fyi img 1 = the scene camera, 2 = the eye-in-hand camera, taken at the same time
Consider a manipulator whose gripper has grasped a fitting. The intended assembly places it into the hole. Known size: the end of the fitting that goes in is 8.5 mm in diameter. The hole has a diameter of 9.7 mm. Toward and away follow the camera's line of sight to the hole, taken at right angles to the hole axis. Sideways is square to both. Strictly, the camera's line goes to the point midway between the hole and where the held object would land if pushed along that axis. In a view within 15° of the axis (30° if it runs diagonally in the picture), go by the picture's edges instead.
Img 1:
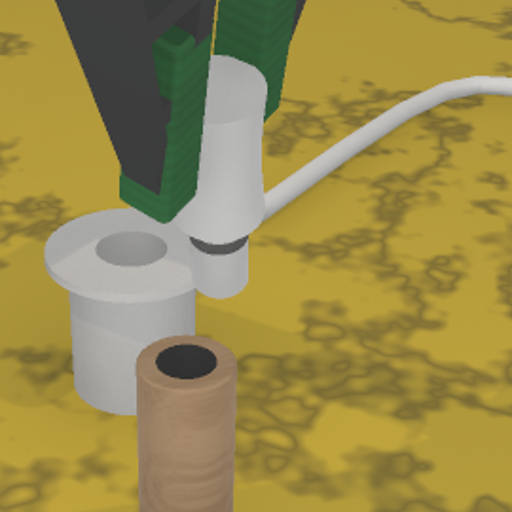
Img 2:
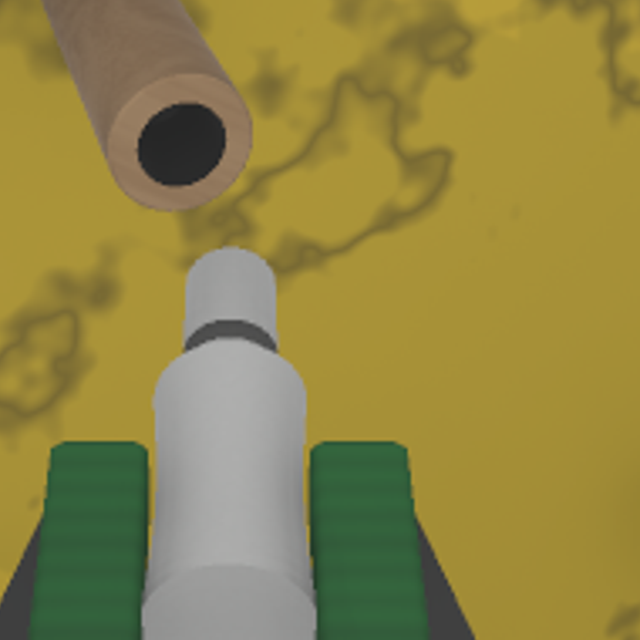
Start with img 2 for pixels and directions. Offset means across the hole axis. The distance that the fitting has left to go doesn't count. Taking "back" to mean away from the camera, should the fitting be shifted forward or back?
forward
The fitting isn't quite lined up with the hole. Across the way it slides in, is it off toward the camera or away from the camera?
away
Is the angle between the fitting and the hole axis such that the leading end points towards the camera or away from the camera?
towards
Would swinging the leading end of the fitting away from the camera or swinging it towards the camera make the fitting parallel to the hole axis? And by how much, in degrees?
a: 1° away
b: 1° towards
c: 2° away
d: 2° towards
c
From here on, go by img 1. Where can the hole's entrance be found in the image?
(186, 361)
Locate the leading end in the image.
(220, 277)
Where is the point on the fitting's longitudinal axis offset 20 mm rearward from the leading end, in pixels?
(217, 180)
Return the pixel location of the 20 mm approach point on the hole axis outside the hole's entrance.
(186, 250)
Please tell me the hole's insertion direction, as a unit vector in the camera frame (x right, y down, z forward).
[-0.02, 0.84, 0.54]
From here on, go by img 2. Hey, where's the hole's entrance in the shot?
(182, 144)
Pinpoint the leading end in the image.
(230, 281)
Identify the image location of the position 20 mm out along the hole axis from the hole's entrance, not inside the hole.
(234, 244)
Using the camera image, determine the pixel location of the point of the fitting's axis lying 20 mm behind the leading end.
(229, 449)
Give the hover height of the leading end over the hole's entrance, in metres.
0.017
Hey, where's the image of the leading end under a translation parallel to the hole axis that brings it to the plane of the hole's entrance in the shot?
(187, 193)
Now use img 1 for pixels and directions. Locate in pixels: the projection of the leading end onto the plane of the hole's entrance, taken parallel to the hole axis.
(218, 372)
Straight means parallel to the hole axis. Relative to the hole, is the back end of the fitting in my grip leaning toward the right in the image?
No
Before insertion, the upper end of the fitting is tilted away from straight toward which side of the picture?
Left
